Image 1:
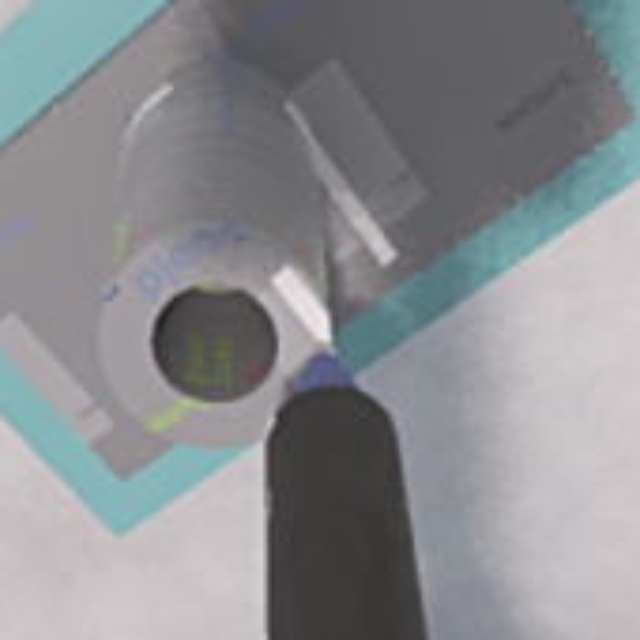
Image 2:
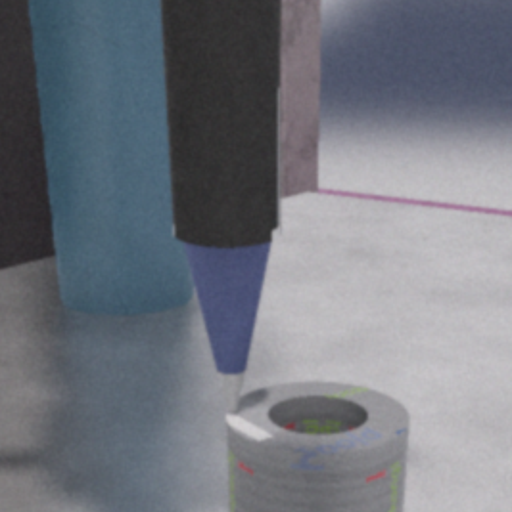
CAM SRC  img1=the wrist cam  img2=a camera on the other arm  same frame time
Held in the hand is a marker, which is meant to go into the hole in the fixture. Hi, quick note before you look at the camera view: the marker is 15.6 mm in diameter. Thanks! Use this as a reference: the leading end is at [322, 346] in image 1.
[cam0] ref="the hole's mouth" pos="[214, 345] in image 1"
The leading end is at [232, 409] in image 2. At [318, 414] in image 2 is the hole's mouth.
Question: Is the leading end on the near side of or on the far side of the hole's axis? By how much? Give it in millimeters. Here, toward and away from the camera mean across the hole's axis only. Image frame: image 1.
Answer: 0.0 mm
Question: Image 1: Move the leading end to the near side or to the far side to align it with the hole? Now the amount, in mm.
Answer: 0.0 mm
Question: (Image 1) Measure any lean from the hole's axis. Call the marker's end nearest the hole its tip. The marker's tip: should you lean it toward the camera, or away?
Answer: toward
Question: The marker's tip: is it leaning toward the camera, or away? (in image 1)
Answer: away
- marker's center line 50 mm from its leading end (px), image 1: [339, 543]
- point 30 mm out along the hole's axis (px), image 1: [211, 467]
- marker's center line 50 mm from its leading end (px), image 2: [223, 75]
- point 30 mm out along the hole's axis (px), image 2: [321, 227]
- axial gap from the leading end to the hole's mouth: 0.8 mm
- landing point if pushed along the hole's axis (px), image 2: [232, 414]
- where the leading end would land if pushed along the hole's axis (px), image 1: [322, 343]
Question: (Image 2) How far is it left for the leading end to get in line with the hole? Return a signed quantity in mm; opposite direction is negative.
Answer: -13.8
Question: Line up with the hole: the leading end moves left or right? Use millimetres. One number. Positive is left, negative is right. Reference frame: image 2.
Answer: -13.8
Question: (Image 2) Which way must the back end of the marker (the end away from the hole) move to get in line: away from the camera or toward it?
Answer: Away from the camera
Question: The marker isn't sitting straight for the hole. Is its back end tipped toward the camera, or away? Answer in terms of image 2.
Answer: Toward
